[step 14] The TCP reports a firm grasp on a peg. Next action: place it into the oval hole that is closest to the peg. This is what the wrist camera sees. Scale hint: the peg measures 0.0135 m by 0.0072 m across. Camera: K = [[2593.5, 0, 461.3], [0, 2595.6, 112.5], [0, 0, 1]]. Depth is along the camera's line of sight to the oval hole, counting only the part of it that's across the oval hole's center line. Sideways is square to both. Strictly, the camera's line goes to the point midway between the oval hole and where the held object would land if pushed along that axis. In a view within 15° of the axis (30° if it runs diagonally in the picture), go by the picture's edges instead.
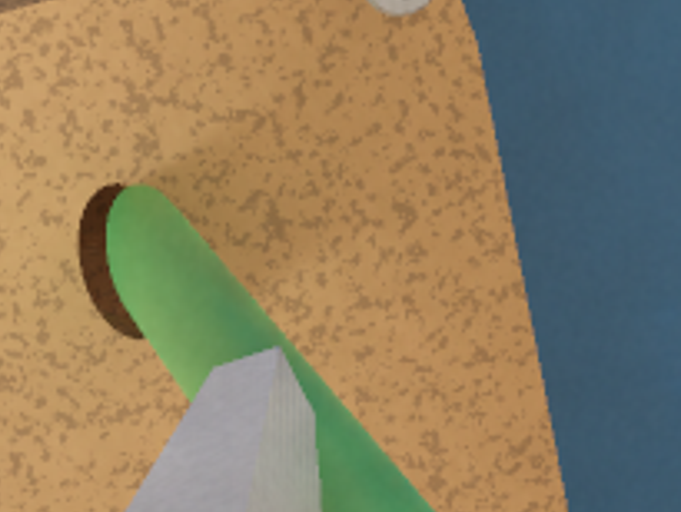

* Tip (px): [153, 261]
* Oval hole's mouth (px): [128, 262]
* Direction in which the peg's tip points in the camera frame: [-0.32, -0.22, 0.92]
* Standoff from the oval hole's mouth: 1 mm
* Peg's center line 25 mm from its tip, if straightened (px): [226, 391]
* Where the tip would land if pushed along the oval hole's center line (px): [151, 258]

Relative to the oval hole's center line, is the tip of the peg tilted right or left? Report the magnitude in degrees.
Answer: 2.8° left

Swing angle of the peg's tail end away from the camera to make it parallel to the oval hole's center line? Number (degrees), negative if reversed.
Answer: 5.3

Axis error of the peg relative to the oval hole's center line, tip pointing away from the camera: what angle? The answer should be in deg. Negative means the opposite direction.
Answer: 5.3

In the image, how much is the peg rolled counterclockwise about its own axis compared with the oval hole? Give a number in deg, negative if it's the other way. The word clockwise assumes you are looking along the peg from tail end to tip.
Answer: 1.1

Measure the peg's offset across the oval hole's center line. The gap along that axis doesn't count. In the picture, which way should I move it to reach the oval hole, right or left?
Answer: left

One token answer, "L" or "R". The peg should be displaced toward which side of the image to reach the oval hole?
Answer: L
